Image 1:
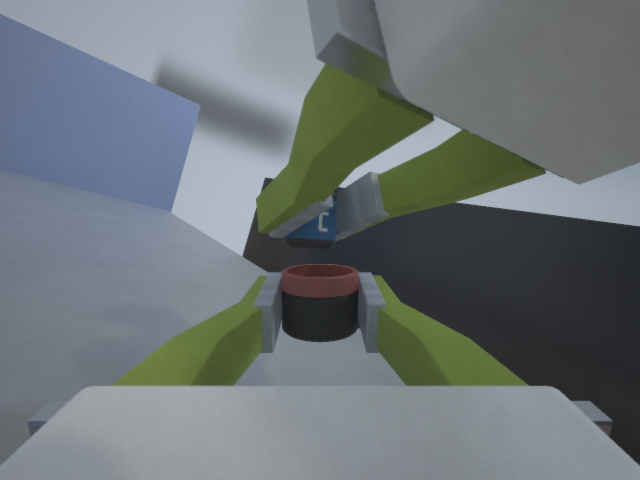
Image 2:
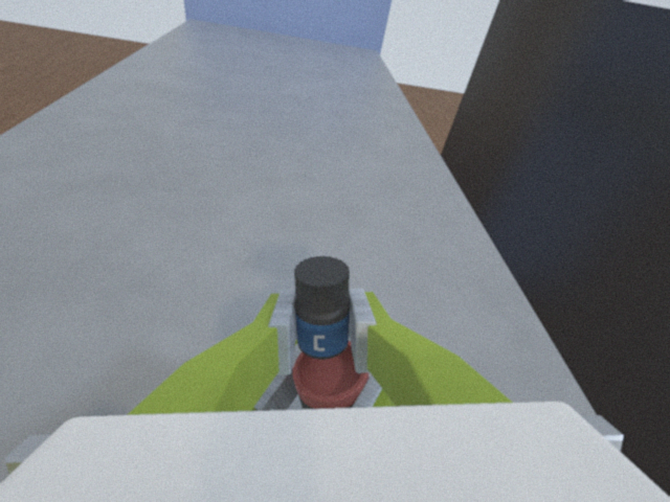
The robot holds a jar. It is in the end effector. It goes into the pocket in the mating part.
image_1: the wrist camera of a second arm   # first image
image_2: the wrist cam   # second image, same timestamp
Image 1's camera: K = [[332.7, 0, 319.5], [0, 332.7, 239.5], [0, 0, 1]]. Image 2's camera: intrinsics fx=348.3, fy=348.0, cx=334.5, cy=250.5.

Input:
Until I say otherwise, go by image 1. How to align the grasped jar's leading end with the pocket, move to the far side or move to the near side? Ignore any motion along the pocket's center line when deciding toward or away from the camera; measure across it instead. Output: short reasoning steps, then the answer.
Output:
Image 1: leading end at (309, 248), pocket at (319, 270)
Image 2: leading end at (323, 343), pocket at (330, 366)
Let g be the gap along the axis, d the offset away from image 1's camera, and s the offset to the right in image 1
s ≈ -4.2 mm
In image 1 it looks 9.1 mm out along the axis: 0.98 g + 0.19 d = 9.1
In image 2 it looks -1.1 mm across the axis (right is positive): 0.68 d + 0.73 s = -1.1
Solving: g = 8.7 mm, d = 2.9 mm
Answer: near side

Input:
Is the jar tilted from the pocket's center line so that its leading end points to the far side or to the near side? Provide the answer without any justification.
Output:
near side

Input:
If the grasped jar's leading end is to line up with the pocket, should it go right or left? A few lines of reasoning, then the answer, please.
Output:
Leading end at (309, 248), pocket at (319, 270)
Gap along the axis ≈ 8.7 mm
Pushed straight in, it lands at (309, 268)
Its miss has a component of 10.4 px left
Scale that way ≈ 2.45 px/mm
Offset = 10.4 / 2.45 = 4.2 mm
Answer: right

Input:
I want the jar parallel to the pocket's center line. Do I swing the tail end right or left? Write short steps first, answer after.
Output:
Leading end at (309, 248)
10 mm back along its center line: (311, 223)
If it were straight, that would be at (309, 223)
The difference has a component of 1.5 px right
At about 2.45 px/mm, that's 1.5 / 2.45 = 0.6 mm
Its tail end leans asin(0.6 / 10) = 3° that way, so its leading end points left
Answer: left

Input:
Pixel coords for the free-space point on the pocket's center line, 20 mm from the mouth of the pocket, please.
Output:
(319, 220)

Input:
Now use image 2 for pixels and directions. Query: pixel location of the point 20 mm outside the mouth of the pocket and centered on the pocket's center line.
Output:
(323, 332)

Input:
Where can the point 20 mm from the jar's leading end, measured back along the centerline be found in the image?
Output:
(322, 304)

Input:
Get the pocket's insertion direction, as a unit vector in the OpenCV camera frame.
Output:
[0.11, 0.82, 0.56]

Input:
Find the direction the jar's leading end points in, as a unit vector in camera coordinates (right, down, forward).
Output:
[-0.01, 0.86, 0.51]

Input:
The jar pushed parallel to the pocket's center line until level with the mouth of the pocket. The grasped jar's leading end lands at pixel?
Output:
(325, 357)

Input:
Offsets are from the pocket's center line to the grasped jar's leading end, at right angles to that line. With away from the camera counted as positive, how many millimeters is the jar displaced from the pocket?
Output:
5.1 mm

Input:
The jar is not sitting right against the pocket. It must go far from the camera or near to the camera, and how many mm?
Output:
Near to the camera, by 5.1 mm.
